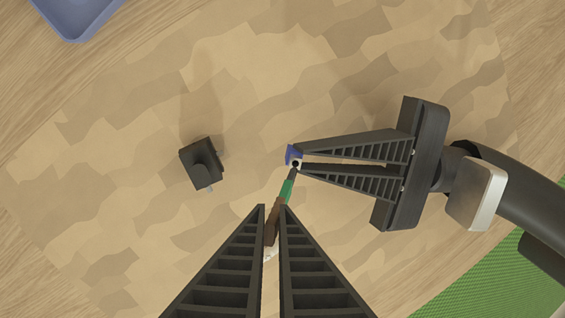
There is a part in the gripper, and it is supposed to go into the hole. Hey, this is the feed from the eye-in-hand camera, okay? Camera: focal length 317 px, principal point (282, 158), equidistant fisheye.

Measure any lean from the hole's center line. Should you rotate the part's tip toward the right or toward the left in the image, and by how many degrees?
Toward the left, 11°
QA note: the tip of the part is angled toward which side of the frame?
Right
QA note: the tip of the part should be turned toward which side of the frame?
Left
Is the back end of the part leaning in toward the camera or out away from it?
away
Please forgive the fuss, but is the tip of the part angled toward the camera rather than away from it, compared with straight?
Yes
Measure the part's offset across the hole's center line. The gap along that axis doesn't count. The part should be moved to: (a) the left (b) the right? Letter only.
b
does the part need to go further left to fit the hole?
no
